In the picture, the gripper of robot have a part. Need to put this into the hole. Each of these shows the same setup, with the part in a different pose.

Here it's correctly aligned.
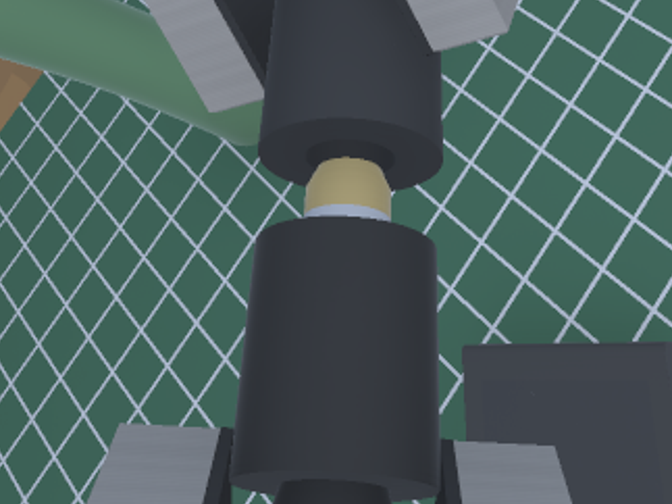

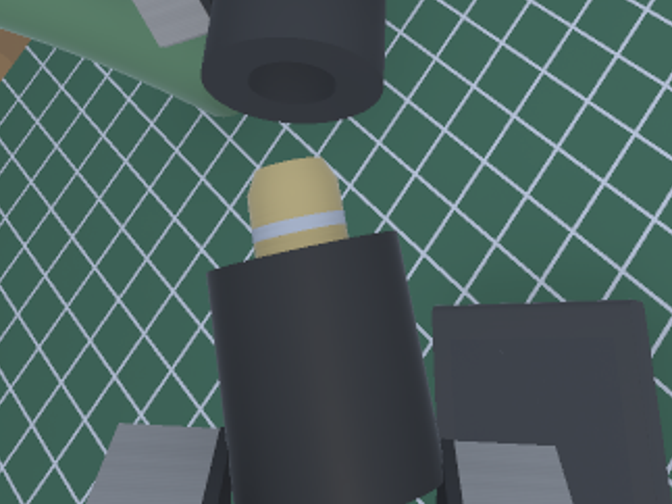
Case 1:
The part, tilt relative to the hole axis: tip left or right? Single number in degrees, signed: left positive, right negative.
15
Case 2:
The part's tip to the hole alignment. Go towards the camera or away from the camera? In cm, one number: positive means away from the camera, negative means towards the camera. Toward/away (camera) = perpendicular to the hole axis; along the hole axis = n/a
0.4
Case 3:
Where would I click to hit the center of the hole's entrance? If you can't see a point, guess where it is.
(292, 83)
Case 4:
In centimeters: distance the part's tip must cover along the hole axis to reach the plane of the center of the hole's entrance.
1.3 cm

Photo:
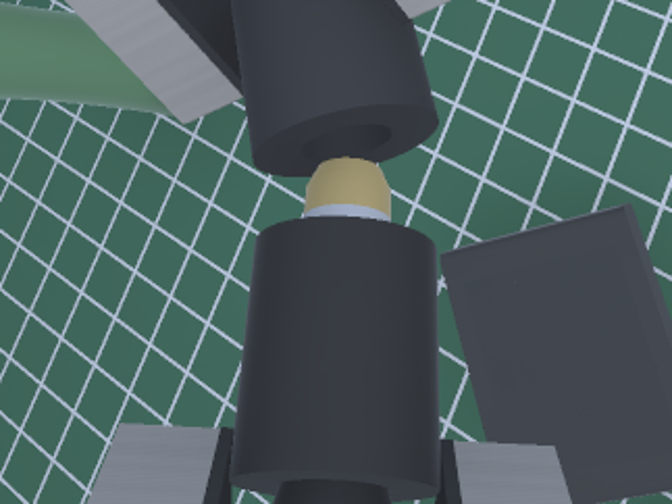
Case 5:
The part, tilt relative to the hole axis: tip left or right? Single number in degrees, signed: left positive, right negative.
-14
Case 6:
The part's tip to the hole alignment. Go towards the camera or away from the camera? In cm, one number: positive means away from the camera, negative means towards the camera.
-0.4
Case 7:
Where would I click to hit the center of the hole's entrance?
(346, 142)
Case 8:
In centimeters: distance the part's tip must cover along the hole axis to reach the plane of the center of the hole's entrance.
0.2 cm

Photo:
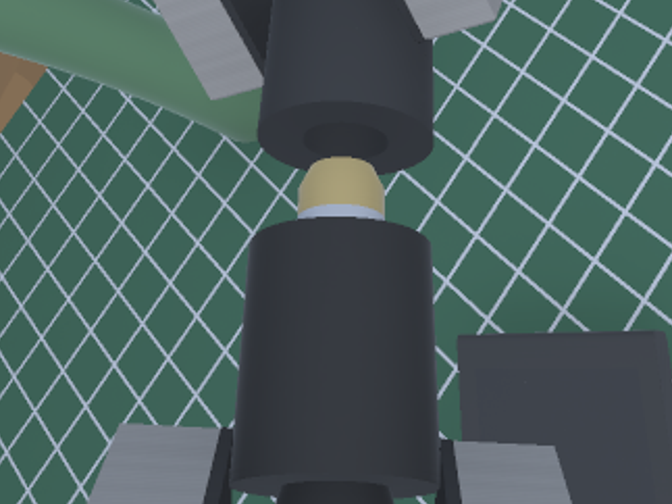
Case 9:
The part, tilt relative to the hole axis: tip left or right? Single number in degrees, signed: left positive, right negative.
2
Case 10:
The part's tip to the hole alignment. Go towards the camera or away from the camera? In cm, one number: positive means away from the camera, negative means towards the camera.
0.4
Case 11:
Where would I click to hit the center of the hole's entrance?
(345, 141)
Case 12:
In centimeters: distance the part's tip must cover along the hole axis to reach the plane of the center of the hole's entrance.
0.6 cm

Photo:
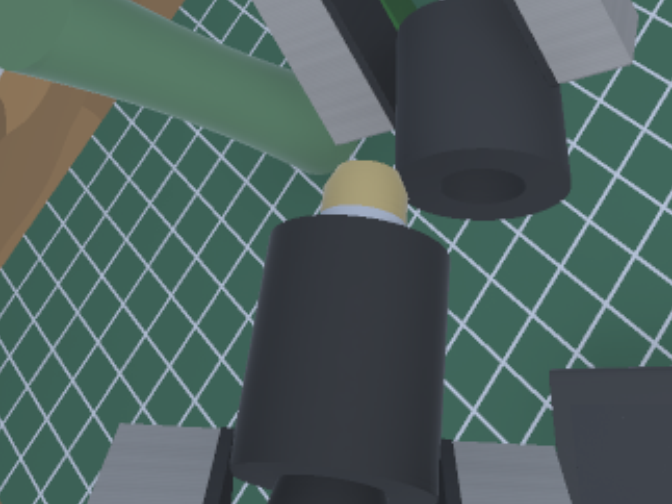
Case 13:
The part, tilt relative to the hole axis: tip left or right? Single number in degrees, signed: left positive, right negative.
-4
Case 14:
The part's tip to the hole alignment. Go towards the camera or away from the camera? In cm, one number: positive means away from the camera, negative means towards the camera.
1.0
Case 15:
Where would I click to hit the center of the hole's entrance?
(482, 186)
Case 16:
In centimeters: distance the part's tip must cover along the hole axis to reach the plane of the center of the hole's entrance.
0.2 cm
